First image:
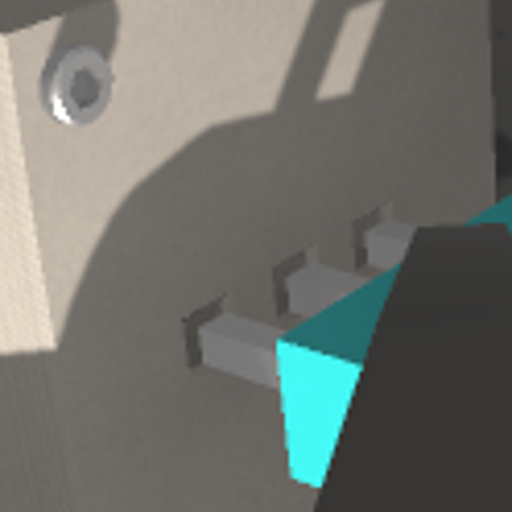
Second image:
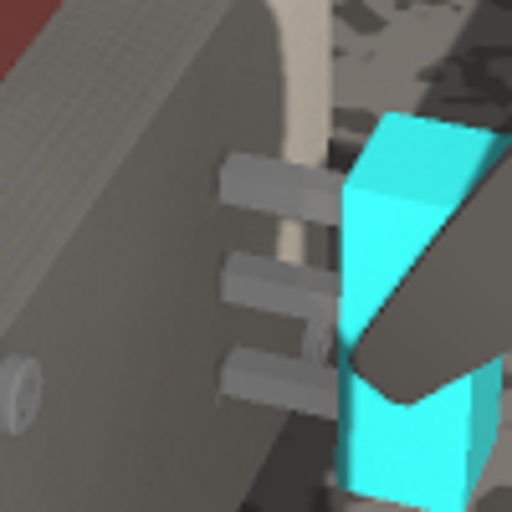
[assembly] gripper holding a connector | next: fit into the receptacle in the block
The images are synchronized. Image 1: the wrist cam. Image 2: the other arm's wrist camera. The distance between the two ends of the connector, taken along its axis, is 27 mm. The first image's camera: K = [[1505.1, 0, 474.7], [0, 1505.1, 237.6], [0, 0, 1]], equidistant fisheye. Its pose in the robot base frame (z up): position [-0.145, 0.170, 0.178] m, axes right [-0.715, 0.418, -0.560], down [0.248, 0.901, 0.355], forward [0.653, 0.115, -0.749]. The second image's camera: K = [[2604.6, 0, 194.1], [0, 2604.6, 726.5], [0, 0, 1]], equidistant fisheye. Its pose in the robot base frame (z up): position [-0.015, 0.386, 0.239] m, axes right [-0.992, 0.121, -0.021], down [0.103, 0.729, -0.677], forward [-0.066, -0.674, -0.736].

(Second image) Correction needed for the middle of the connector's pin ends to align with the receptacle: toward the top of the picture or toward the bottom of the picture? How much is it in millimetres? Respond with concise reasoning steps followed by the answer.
Leading end at (228, 276), receptacle at (224, 275)
Gap along the axis ≈ 0.4 mm
Pushed straight in, it lands at (224, 275)
Its miss has a component of 0.0 px toward the top of the picture
Scale that way ≈ 10.14 px/mm
Offset = 0.0 / 10.14 = 0.0 mm
Answer: 0.0 mm

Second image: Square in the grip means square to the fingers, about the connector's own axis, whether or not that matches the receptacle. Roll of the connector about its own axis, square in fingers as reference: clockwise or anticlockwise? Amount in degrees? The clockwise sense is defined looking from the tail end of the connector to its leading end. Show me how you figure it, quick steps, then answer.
Across its leading end, its midline runs from (226, 161) to (230, 383)
Square in the fingers, that would run from (226, 161) to (230, 383)
So it's rolled about 0°
Answer: 0°
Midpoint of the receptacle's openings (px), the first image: (297, 286)
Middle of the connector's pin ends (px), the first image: (300, 287)
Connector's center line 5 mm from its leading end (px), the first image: (341, 298)
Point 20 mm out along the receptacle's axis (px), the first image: (471, 335)
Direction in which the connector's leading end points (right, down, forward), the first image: [-0.83, -0.20, 0.53]
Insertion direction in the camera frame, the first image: [-0.83, -0.20, 0.53]
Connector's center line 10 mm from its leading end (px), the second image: (325, 296)
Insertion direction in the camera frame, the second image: [-0.94, -0.25, 0.25]
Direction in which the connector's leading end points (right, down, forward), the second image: [-0.94, -0.25, 0.25]
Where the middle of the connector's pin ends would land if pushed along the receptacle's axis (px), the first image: (297, 286)
